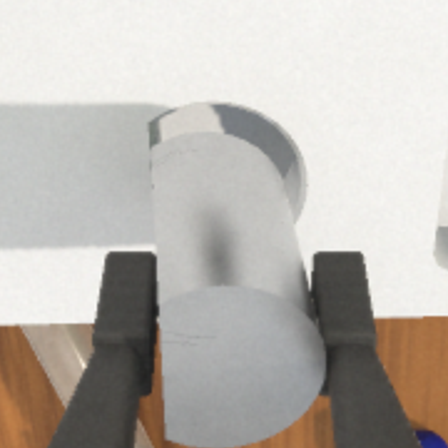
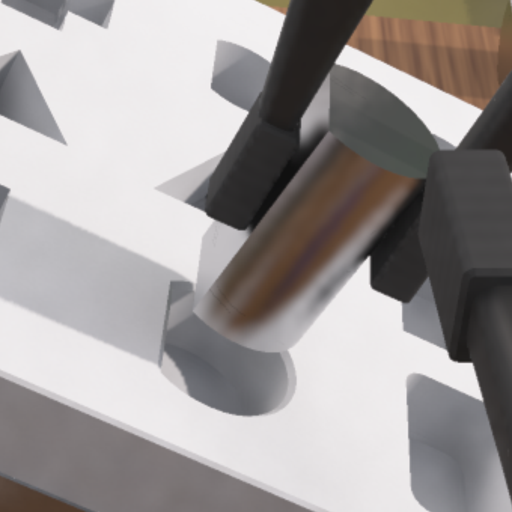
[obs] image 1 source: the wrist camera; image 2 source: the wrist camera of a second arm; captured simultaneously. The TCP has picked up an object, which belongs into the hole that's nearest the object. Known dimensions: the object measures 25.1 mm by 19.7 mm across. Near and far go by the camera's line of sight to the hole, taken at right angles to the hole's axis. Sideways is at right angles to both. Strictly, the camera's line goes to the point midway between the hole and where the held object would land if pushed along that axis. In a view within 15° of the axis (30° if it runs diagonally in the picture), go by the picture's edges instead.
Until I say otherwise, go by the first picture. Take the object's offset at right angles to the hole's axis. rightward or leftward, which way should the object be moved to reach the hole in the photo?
rightward
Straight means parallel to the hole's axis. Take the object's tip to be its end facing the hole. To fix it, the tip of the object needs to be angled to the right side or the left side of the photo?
It needs to be angled to the right side.
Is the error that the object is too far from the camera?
No
